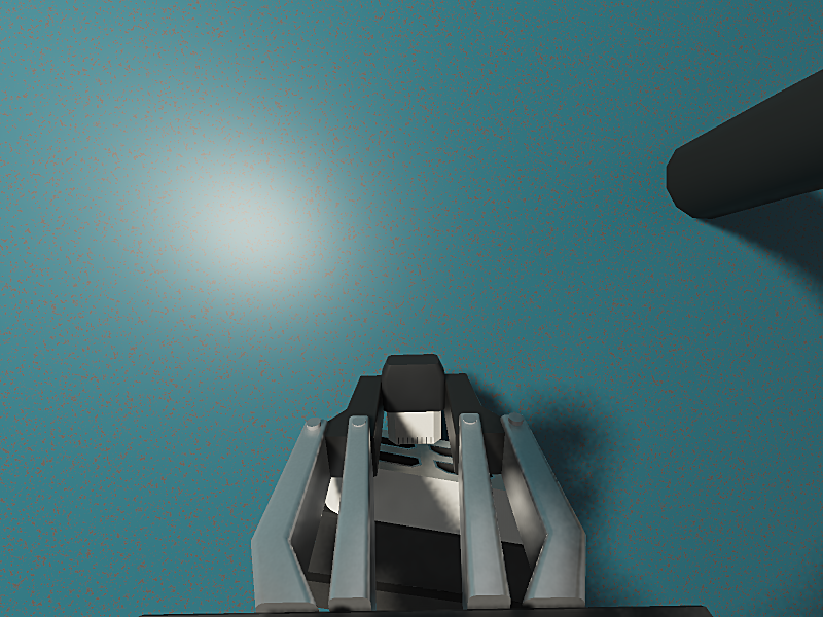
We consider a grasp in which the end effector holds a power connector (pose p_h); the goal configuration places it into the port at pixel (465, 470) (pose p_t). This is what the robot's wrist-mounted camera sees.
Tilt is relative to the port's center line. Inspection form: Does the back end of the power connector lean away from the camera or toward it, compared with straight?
The back end leans 24.2° toward the camera.
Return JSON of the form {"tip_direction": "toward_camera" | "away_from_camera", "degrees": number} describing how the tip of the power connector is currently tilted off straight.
{"tip_direction": "away_from_camera", "degrees": 24.2}
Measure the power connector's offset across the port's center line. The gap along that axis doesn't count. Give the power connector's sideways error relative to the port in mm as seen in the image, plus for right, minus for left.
-23.9 mm
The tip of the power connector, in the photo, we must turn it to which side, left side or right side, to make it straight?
left
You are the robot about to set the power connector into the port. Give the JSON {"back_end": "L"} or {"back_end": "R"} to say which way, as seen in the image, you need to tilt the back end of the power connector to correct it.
{"back_end": "R"}
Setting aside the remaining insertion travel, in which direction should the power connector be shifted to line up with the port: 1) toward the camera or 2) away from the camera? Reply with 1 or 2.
1
